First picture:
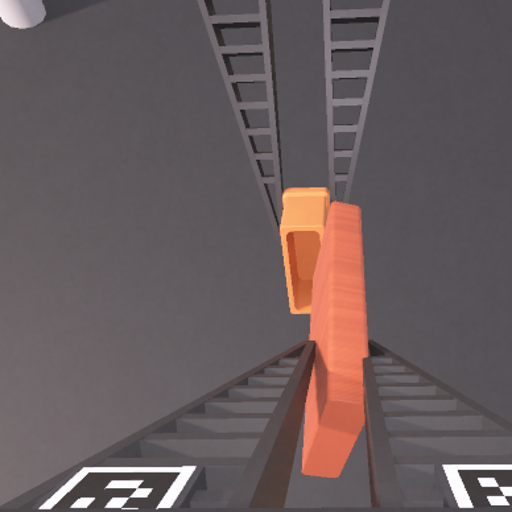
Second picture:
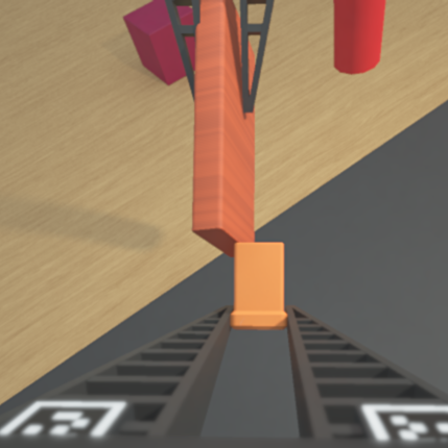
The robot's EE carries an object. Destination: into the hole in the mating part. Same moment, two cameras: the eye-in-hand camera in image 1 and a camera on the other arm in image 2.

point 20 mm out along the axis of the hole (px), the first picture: [303, 301]
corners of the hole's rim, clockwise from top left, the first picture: [285, 231], [319, 230], [324, 310], [294, 310]

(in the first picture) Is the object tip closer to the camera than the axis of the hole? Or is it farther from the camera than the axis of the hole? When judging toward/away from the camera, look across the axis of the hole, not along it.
closer

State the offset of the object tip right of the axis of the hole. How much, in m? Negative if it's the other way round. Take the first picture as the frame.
0.0118
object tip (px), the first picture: [335, 245]
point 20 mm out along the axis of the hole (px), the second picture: [260, 210]
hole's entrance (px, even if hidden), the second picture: [260, 255]

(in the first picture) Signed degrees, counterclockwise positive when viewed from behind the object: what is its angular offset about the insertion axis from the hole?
-15

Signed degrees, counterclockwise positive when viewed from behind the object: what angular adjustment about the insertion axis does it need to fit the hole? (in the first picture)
+15
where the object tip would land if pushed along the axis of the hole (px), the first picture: [335, 244]
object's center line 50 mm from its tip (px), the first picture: [334, 328]
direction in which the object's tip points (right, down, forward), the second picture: [0.00, 0.99, -0.10]
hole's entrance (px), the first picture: [306, 273]
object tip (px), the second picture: [226, 244]

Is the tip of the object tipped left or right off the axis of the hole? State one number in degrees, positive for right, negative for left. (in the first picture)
-1
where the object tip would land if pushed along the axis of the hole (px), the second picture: [226, 247]
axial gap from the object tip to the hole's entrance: 0.0012 m

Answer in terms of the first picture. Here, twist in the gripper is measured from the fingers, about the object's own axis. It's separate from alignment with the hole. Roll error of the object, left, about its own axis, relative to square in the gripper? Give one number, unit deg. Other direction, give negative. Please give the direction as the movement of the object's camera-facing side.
-15

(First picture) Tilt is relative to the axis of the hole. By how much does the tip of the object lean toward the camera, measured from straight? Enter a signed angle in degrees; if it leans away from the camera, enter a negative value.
3°

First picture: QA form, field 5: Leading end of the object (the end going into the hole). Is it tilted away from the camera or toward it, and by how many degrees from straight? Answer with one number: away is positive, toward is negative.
-3°
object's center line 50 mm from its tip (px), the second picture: [227, 128]

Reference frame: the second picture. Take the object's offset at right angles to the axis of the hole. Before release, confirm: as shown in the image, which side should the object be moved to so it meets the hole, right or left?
Right

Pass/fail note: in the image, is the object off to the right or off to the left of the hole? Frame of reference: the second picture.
Off to the left
